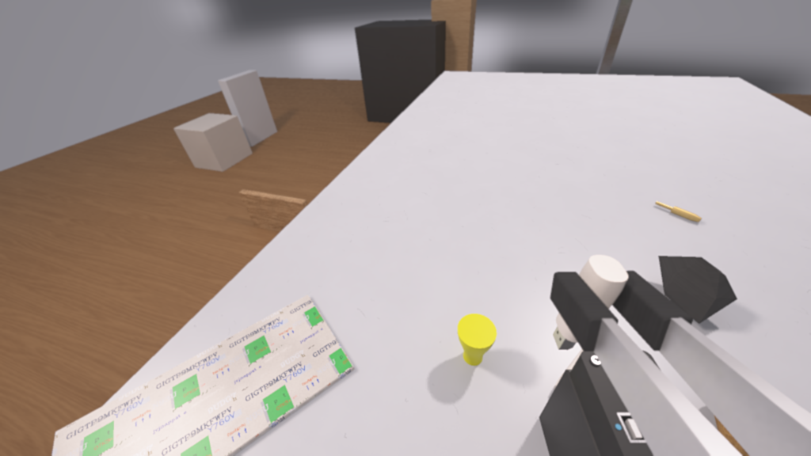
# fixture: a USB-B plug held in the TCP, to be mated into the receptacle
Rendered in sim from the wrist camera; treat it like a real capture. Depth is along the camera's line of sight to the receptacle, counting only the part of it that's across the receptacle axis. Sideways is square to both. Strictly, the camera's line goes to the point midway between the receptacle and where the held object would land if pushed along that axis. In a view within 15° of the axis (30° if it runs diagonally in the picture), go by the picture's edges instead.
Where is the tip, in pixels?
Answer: (562, 342)

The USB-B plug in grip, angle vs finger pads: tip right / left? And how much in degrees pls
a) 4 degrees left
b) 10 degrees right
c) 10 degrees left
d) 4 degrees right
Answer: a

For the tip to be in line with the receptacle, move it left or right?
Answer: Right

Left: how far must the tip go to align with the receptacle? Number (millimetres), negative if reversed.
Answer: -36.9

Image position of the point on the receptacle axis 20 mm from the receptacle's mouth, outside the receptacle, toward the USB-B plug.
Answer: (659, 407)

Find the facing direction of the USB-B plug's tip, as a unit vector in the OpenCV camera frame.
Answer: [-0.01, 0.78, 0.62]

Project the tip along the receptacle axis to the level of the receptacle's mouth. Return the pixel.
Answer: (561, 346)

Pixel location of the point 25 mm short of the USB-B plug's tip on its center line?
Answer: (581, 311)

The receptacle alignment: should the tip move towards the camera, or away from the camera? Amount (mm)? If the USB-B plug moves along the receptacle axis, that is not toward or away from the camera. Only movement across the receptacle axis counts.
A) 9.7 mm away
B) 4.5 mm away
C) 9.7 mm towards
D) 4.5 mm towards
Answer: C

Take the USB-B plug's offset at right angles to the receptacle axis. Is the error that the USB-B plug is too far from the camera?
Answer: Yes

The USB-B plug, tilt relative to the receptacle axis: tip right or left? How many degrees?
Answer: 2 degrees left

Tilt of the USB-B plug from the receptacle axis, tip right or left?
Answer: Left

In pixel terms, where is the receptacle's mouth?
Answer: (635, 427)
